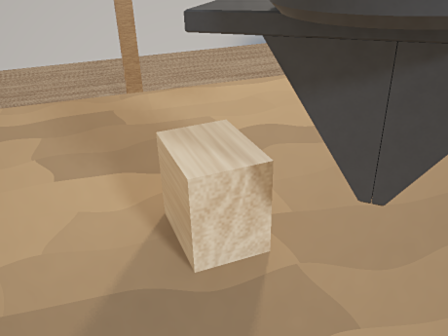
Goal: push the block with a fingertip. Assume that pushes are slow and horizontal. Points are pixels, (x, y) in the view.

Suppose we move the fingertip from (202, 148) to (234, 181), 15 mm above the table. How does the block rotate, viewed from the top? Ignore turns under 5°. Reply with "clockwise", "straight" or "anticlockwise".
clockwise
